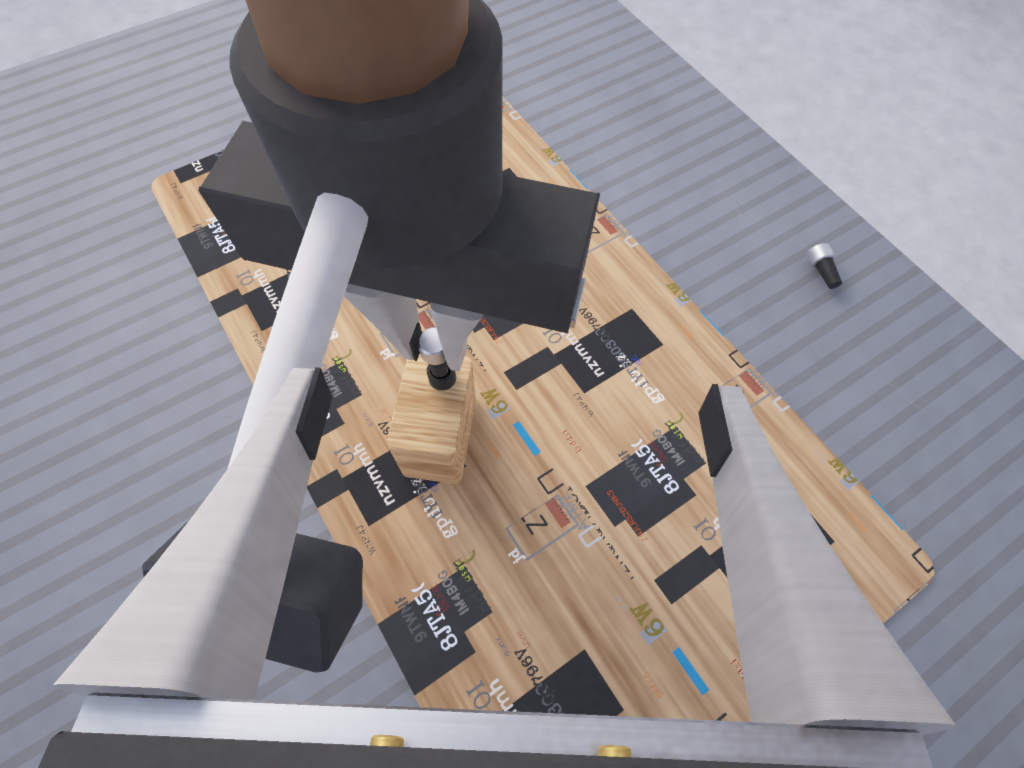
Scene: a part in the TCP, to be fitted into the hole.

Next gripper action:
Shift the part 0.8 mm farther from the camera. Then guide it straight in.

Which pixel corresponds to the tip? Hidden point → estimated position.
(439, 369)

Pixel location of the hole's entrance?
(440, 369)

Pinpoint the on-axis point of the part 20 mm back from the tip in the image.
(436, 351)

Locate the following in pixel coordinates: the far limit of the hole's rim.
(438, 360)

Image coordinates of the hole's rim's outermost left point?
(430, 371)

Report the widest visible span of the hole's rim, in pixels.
21

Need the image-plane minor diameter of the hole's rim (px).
19

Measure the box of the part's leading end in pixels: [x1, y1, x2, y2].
[431, 362, 448, 377]

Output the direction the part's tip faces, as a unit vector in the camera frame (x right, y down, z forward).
[-0.02, 0.43, 0.90]

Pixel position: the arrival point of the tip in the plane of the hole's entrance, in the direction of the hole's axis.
(440, 371)

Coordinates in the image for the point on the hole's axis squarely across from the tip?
(440, 368)
